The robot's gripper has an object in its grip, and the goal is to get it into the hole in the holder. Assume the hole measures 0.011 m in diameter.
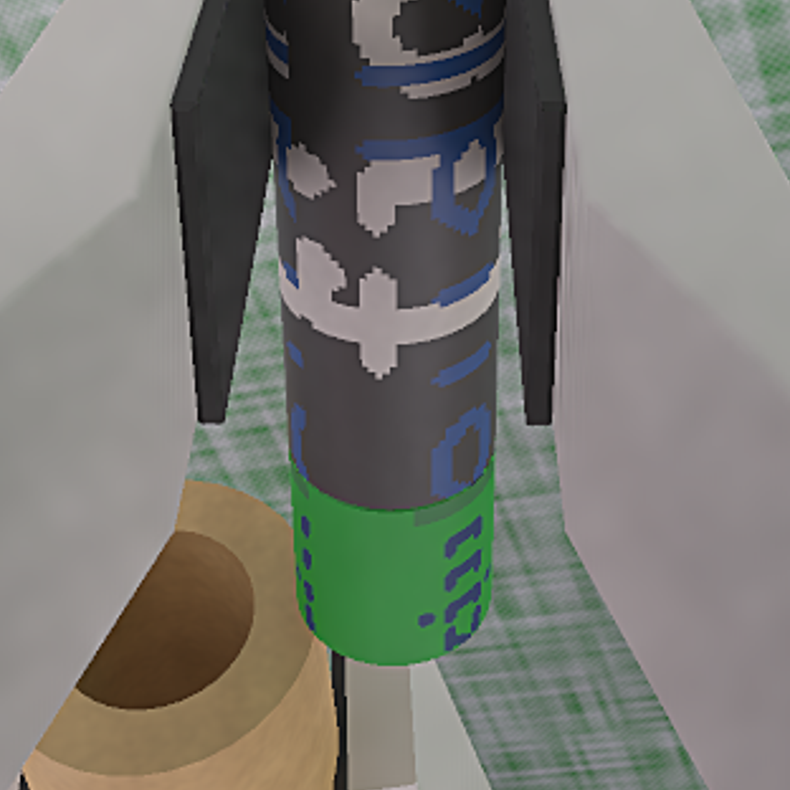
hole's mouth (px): (154, 615)
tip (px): (394, 592)
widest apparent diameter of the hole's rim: 209 px
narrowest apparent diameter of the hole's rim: 170 px
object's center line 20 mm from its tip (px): (389, 286)
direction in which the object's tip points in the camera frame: [0.01, 0.89, 0.45]
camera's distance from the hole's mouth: 8.8 cm
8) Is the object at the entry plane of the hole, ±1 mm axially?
yes
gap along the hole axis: 1 mm
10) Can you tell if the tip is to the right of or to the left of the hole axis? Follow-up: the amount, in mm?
13 mm right
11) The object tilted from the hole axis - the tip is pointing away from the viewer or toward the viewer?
toward
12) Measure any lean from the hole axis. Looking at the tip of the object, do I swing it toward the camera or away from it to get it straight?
Away
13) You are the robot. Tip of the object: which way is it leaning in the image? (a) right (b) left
b
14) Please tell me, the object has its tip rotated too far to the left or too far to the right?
Too far to the left.
